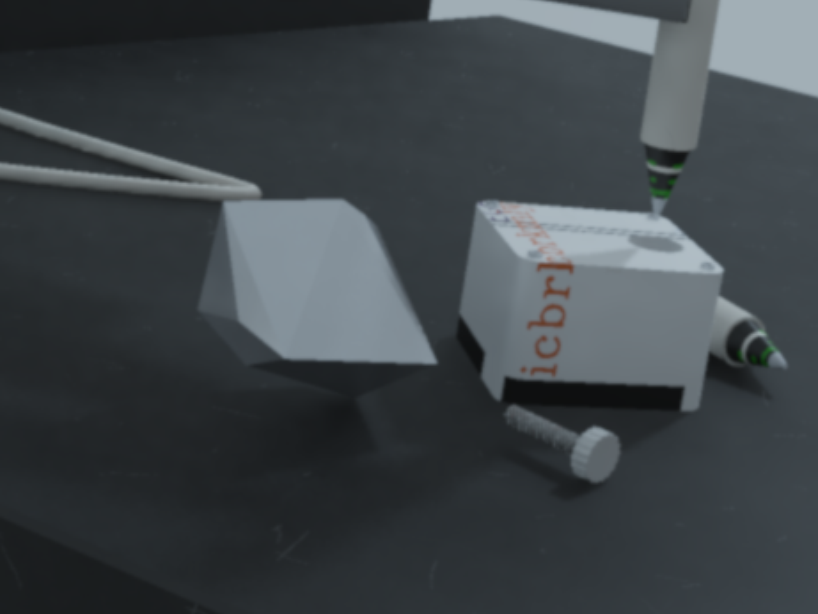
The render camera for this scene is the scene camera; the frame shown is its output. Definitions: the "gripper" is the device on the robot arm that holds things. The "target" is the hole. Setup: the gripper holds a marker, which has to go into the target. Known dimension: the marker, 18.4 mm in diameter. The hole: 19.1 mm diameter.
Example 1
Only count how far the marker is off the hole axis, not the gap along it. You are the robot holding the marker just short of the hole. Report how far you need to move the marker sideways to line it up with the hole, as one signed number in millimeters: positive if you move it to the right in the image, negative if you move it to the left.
+1.3 mm
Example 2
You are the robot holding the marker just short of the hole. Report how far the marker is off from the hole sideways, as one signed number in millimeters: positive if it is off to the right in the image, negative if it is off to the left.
-1.3 mm
